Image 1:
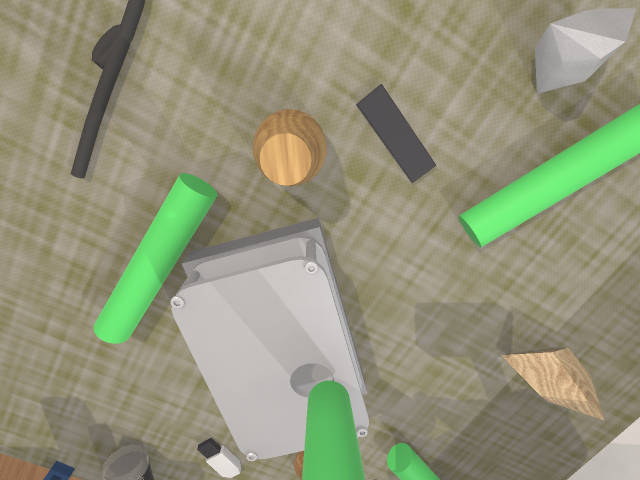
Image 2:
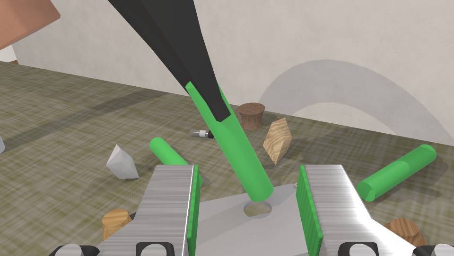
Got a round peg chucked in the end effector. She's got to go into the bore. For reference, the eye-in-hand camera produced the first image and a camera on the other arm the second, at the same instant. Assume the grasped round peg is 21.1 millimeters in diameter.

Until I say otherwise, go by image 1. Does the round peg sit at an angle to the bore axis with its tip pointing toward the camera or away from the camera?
away

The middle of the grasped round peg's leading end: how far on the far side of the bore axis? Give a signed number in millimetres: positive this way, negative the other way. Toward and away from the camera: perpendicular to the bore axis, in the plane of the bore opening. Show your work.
Image 1: tip at (329, 401), bore at (312, 380)
Image 2: tip at (261, 192), bore at (257, 208)
Let g be the gap along the axis, d the offset away from image 1's camera, and s the offset to the right in image 1
s ≈ 8.2 mm
In image 1 it looks 9.7 mm out along the axis: 0.68 g + 0.73 d - 0.02 s = 9.7
In image 2 it looks 4.0 mm across the axis (right is positive): 1.0 d - 0.02 s = 4.0
Solving: g = 10.0 mm, d = 4.2 mm
Final answer: +4.2

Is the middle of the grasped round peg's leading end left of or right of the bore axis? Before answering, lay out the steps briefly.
Tip at (329, 401), bore at (312, 380)
Gap along the axis ≈ 10.1 mm
Pushed straight in, it lands at (328, 386)
Its miss has a component of 15.7 px right
Scale that way ≈ 1.91 px/mm
Offset = 15.7 / 1.91 = 8.2 mm
Final answer: right
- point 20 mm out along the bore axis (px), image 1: (312, 412)
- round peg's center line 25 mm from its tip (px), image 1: (330, 427)
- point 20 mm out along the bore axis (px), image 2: (256, 189)
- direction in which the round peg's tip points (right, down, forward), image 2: [0.44, 0.79, 0.43]
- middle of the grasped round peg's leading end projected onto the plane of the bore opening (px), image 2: (262, 202)

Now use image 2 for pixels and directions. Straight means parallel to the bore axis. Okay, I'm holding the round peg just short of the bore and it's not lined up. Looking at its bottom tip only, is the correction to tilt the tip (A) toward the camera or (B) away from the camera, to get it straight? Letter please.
A

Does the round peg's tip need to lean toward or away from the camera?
It needs to lean toward the camera.
